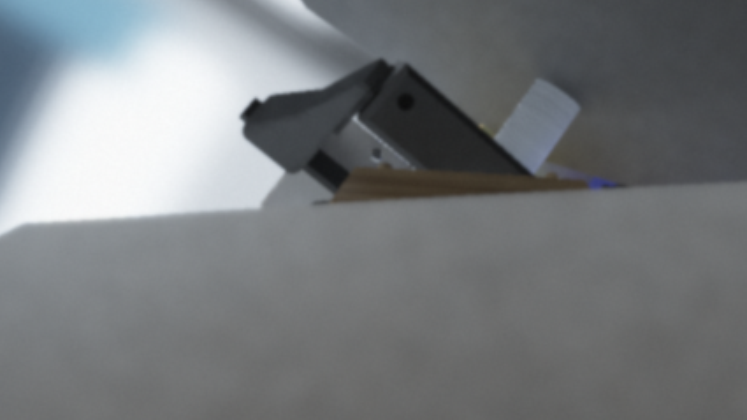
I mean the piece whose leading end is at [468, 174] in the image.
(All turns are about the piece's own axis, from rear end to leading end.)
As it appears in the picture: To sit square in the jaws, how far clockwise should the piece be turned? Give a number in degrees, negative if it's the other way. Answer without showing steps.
-7
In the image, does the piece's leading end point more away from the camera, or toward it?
away
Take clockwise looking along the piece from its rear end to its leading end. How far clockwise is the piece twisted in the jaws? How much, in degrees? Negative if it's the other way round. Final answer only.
7
